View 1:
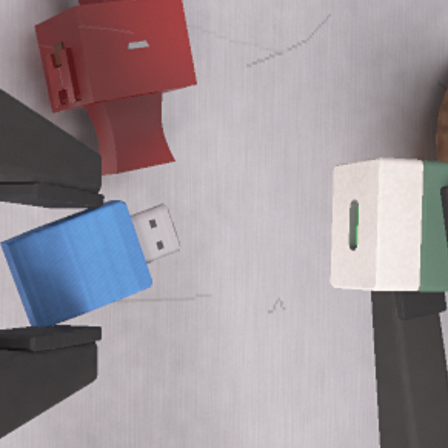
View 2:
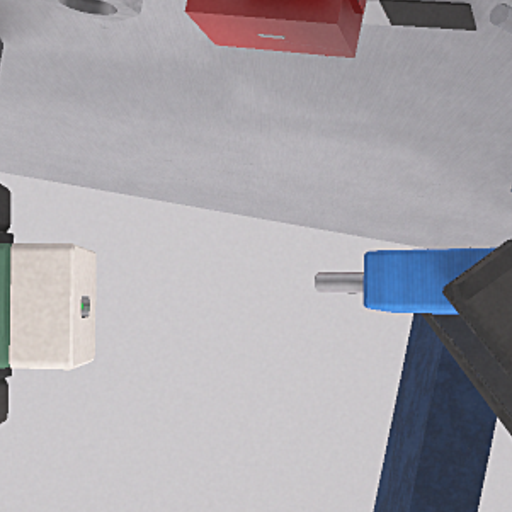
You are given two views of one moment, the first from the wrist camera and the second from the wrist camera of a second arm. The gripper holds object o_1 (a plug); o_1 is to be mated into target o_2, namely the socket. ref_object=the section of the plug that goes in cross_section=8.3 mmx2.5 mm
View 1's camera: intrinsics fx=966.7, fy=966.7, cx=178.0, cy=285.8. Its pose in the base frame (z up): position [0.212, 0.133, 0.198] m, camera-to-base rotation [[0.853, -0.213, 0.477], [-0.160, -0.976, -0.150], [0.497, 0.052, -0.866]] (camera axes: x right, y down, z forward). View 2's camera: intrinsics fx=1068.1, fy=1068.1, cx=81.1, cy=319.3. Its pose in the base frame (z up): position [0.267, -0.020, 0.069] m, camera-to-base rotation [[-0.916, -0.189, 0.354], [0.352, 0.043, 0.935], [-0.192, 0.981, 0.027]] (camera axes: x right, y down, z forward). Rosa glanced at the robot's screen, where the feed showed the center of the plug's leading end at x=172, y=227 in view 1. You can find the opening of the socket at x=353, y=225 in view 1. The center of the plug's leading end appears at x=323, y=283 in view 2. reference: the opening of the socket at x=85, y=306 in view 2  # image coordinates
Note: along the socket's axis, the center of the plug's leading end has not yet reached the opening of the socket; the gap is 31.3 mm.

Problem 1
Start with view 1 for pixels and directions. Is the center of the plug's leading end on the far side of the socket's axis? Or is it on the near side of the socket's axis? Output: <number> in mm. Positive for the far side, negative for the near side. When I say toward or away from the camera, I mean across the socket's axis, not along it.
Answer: 3.4
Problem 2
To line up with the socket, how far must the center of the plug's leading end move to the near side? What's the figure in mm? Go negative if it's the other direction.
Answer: 3.4
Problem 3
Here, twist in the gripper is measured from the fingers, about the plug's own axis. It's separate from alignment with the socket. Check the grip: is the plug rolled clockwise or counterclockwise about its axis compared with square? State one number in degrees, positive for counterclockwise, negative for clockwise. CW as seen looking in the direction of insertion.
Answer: -3
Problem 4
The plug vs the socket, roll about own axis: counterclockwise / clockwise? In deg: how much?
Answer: 3 deg clockwise
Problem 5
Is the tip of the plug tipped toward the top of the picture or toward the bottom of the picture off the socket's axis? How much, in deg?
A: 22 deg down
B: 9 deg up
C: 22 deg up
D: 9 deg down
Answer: C
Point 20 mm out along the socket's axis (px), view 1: x=245, y=220
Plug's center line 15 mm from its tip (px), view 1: x=87, y=259
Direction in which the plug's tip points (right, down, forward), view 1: [0.89, -0.36, 0.29]
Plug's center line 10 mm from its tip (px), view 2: x=402, y=283
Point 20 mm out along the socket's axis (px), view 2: x=235, y=308
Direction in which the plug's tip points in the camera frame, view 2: [-0.86, -0.01, 0.50]
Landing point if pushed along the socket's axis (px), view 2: x=84, y=280
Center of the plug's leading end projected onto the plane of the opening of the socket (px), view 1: x=343, y=233
